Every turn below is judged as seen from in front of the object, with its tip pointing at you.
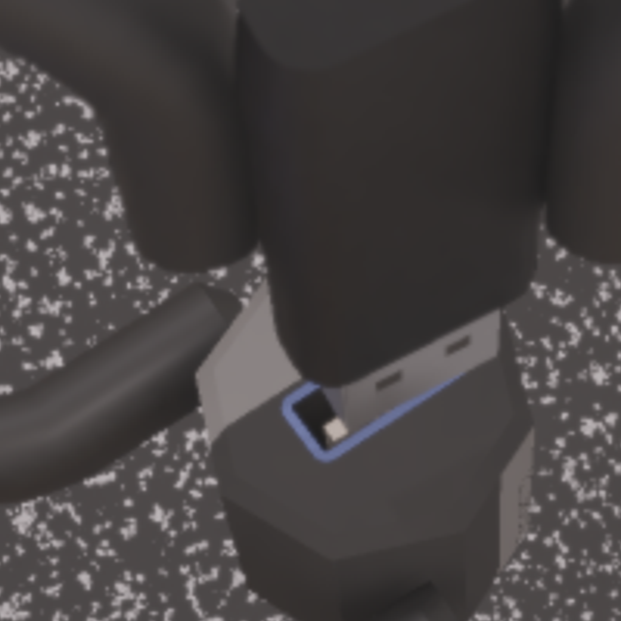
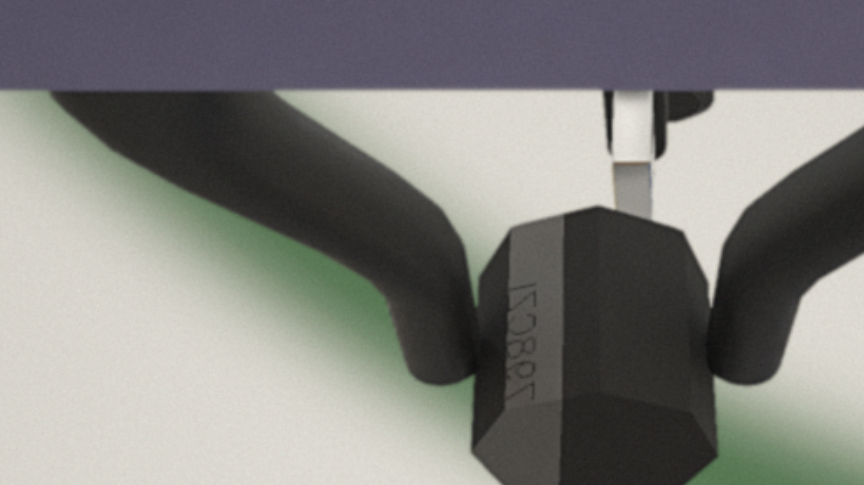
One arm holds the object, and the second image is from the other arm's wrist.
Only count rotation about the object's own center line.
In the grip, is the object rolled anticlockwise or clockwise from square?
clockwise

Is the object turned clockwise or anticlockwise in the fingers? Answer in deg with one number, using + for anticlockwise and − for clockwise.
-28
